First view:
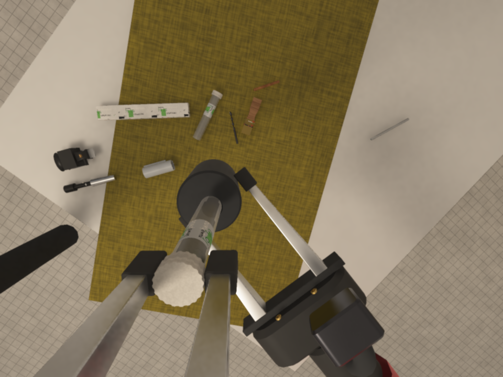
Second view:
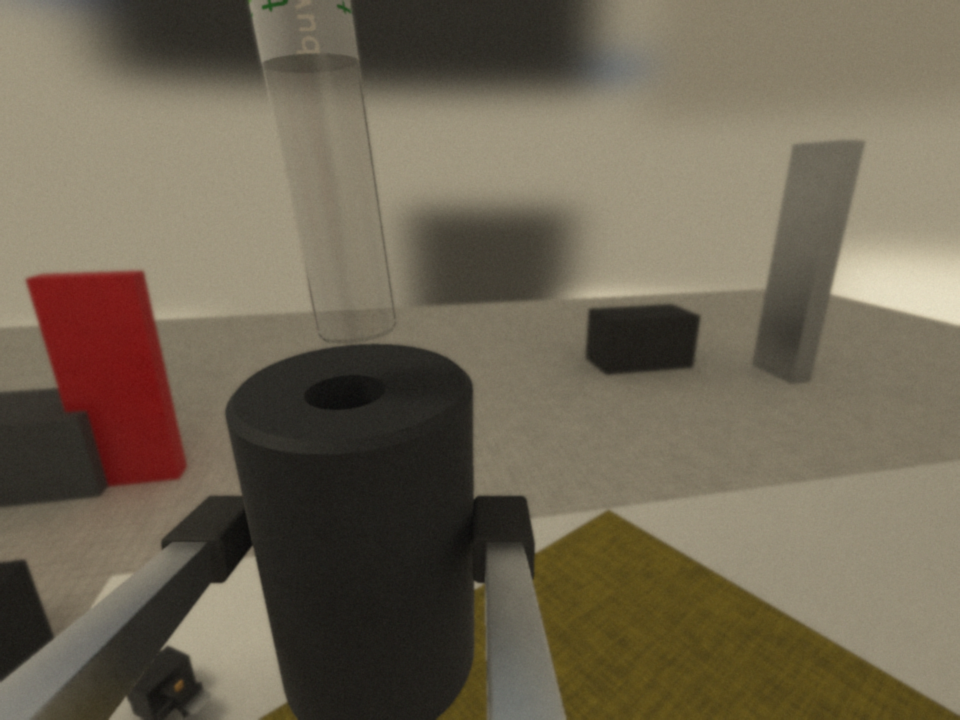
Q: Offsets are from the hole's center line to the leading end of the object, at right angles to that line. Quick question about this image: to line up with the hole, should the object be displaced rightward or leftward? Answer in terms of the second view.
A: It should be displaced leftward.

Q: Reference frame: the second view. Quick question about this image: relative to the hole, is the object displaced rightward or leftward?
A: It's displaced rightward.

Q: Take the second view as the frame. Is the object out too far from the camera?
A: Yes

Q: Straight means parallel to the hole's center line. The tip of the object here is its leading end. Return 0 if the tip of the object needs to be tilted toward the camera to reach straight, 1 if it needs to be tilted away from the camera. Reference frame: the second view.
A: 1

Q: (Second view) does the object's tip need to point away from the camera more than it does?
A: yes

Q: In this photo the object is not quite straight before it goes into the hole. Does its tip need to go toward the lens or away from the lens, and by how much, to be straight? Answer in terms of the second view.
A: Away from the lens, 3°

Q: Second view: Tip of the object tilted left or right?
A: Right
